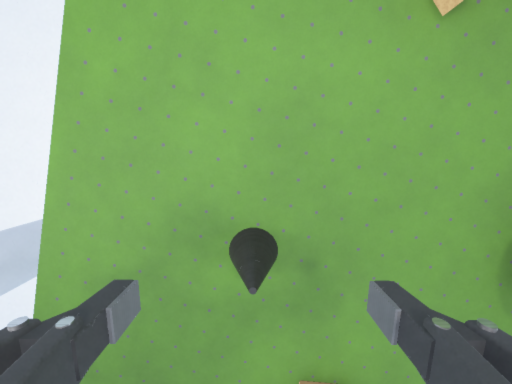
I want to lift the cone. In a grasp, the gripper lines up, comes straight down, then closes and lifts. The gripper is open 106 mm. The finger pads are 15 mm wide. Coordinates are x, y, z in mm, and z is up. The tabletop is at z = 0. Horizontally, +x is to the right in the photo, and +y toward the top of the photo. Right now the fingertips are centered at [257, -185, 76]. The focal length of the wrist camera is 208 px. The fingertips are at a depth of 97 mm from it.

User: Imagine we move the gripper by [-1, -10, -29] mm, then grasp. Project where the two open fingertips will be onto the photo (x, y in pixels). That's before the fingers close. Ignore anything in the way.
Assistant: [165, 279] and [339, 280]

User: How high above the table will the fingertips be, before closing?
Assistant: 47 mm

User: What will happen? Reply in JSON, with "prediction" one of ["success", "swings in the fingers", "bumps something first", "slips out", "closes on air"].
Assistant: {"prediction": "success"}

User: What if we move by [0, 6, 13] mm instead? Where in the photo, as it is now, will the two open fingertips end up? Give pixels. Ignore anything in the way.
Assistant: [121, 301] and [385, 302]

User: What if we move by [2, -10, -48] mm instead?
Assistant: [182, 263] and [332, 263]
